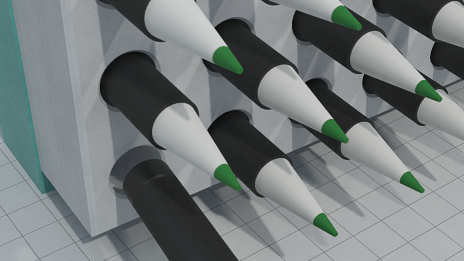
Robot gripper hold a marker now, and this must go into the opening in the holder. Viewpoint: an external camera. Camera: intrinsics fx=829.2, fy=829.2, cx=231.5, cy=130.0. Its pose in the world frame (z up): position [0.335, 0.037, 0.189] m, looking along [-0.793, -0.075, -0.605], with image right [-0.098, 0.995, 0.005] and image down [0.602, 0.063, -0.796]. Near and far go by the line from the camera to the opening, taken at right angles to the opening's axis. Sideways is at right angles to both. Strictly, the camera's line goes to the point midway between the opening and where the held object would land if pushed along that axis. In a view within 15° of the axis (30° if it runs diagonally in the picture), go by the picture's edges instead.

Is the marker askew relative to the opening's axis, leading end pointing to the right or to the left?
right
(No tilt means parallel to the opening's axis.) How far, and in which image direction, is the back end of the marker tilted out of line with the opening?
5° to the left
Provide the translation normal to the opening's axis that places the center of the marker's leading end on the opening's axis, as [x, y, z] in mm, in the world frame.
[-0.3, 0.3, -2.1]
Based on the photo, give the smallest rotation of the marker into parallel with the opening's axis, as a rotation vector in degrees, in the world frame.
[3, -3, 4]
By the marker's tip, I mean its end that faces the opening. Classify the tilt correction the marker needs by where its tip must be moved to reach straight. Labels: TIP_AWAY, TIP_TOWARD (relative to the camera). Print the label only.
TIP_AWAY
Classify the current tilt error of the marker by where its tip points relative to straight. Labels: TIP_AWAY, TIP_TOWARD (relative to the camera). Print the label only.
TIP_TOWARD
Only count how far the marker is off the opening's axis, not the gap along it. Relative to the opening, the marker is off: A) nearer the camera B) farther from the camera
A
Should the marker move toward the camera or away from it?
away
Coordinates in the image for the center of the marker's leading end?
(144, 177)
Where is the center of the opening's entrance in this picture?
(137, 172)
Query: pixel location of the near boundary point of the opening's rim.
(123, 156)
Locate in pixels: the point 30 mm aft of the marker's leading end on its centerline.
(192, 245)
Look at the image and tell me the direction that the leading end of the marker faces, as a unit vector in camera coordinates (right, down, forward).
[-0.50, -0.58, 0.64]
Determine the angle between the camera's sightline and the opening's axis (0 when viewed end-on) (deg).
46°
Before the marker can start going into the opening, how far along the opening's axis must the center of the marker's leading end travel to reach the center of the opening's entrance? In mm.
5 mm
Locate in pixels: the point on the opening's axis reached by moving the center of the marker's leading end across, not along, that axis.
(146, 182)
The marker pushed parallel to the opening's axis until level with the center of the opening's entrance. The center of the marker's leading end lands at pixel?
(135, 167)
